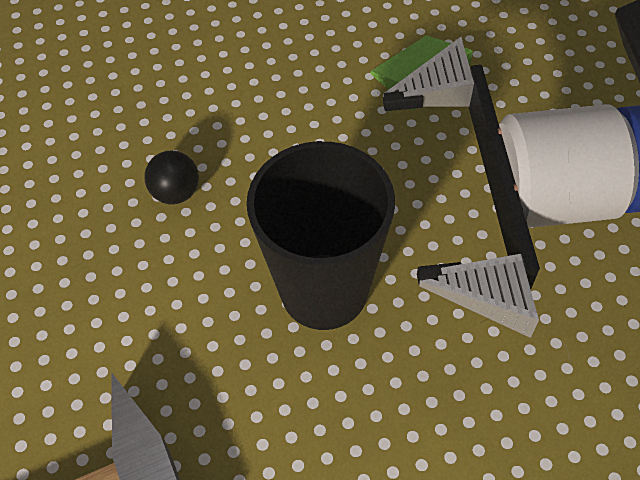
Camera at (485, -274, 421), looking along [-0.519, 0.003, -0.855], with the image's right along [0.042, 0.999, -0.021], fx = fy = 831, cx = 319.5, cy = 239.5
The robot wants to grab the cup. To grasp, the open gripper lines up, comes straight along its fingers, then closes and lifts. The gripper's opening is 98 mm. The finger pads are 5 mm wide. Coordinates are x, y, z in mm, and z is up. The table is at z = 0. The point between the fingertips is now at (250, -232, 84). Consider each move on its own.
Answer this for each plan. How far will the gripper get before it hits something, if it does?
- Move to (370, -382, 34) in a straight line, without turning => About 49 mm
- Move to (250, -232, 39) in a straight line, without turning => All the way
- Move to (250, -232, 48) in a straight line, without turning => All the way
